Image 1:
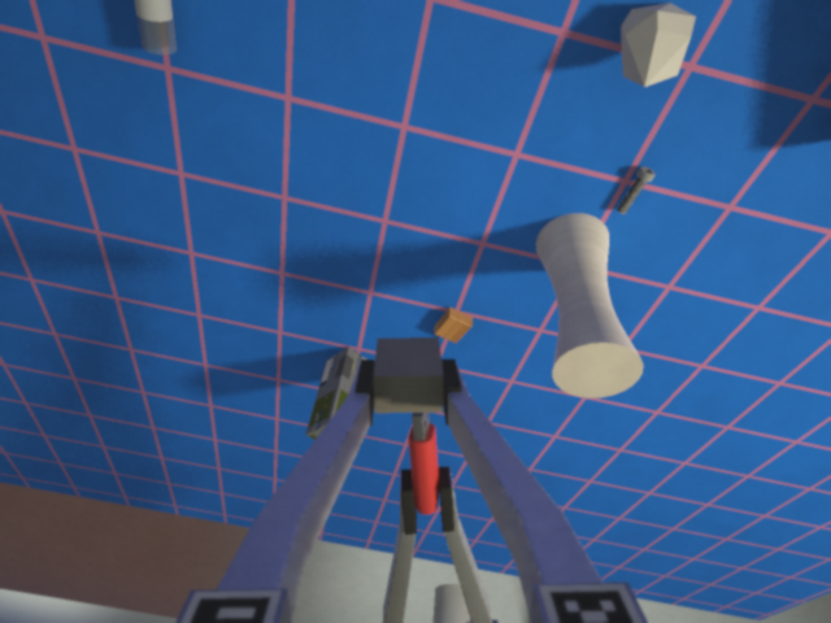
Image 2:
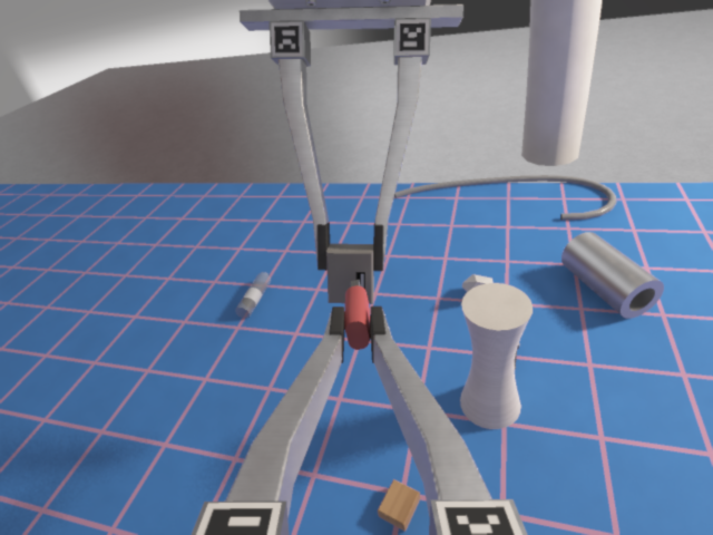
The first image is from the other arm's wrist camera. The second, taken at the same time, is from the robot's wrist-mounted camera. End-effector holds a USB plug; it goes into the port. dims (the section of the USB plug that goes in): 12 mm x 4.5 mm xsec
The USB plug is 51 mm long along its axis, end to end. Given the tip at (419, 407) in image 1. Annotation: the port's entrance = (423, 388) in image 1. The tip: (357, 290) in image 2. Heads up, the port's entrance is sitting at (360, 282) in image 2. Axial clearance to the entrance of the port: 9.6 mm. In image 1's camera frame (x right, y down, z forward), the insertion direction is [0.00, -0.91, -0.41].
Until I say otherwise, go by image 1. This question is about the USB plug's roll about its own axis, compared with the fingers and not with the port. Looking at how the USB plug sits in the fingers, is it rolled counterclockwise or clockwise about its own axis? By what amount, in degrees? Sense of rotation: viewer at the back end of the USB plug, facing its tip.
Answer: 12° counterclockwise
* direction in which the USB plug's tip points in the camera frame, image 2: [0.00, -0.31, 0.95]
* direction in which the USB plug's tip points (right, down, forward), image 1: [-0.07, -0.91, -0.40]
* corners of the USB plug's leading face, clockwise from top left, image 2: (350, 281), (358, 279), (363, 300), (355, 302)
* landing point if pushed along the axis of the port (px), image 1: (419, 387)
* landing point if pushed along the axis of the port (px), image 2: (358, 284)
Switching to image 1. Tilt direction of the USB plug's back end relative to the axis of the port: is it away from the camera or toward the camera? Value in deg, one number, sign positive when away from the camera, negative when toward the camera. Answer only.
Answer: 0
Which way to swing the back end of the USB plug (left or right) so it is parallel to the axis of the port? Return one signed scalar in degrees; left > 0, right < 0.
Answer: 4
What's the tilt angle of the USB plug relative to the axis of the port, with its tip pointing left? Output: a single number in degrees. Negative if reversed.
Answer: 4
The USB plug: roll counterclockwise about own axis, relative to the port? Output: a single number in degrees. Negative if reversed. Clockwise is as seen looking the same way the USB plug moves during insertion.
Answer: 12
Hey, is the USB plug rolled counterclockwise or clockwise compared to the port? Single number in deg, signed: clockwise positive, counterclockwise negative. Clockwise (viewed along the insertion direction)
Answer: -12
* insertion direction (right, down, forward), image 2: [0.07, -0.31, 0.95]
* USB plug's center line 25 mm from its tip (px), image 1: (423, 457)
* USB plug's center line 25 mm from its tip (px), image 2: (357, 310)
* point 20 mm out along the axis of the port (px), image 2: (358, 296)
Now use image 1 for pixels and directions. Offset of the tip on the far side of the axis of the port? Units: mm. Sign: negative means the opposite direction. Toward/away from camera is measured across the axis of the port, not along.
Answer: 1
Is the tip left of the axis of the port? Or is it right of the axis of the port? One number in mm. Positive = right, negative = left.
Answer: -1
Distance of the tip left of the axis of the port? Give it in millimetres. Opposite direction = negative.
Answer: 1
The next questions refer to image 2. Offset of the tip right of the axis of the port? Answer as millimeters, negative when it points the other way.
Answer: -1
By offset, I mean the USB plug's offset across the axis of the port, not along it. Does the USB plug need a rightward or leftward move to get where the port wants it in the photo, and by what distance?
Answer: Rightward, 1 mm
